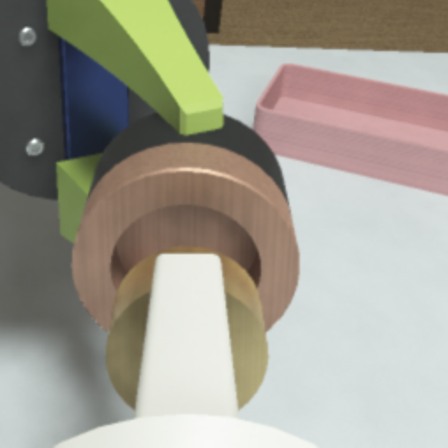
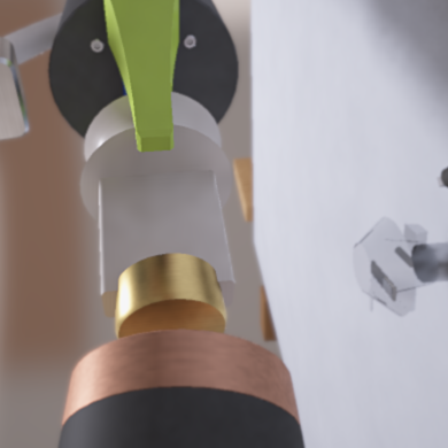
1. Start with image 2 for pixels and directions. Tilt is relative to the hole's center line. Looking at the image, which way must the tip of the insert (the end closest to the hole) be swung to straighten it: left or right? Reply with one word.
left
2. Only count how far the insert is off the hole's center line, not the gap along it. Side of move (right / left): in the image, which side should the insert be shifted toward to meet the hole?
Right
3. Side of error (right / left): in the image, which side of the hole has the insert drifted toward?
Left
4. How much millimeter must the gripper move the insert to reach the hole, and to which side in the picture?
1.9 mm to the right
